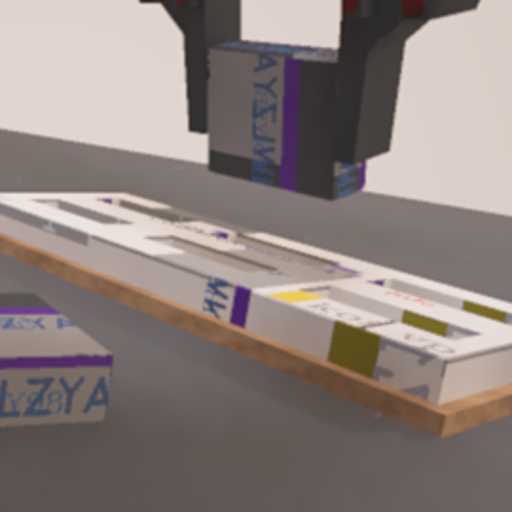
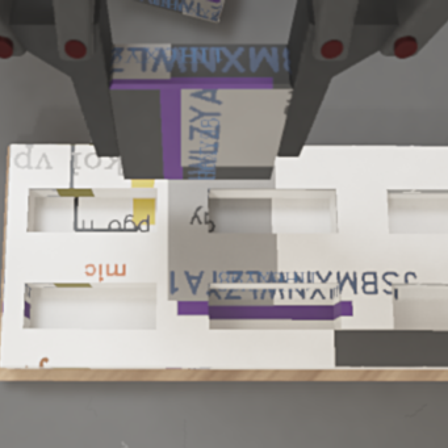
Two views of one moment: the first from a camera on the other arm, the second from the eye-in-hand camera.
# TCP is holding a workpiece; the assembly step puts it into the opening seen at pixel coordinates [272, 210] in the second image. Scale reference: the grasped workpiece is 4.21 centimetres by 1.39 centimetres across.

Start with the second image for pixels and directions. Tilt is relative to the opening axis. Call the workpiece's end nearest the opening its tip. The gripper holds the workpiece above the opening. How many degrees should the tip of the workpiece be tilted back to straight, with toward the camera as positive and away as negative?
-13°
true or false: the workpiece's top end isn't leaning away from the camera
false
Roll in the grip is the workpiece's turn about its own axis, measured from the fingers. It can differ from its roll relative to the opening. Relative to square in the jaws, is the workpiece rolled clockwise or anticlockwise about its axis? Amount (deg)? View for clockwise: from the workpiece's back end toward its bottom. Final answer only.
0°
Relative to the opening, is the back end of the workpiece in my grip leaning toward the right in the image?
No
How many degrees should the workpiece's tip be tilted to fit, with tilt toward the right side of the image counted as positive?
-4°
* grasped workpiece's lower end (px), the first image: [282, 181]
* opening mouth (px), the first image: [207, 252]
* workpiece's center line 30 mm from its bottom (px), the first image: [286, 72]
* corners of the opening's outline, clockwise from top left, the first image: [140, 236], [173, 235], [280, 269], [247, 272]
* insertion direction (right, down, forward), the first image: [-0.12, 0.97, 0.21]
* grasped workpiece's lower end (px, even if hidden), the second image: [196, 161]
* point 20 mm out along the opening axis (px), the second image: [283, 189]
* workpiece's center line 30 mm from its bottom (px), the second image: [200, 83]
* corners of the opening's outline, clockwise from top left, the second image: [207, 188], [336, 188], [338, 233], [208, 232]
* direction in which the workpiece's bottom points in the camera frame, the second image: [0.00, 0.38, 0.93]
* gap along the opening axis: 27 mm
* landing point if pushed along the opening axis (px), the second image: [194, 194]
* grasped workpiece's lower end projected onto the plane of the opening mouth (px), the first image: [265, 276]
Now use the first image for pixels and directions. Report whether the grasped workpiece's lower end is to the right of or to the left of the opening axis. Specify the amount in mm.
right, 18 mm
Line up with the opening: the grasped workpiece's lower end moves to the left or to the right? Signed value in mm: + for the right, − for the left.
-18
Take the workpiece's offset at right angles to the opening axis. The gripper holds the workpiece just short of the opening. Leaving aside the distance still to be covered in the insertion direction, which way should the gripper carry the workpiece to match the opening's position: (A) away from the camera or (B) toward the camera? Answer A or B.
A
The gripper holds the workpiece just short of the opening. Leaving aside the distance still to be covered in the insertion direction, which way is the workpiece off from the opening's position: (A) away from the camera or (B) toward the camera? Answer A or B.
B
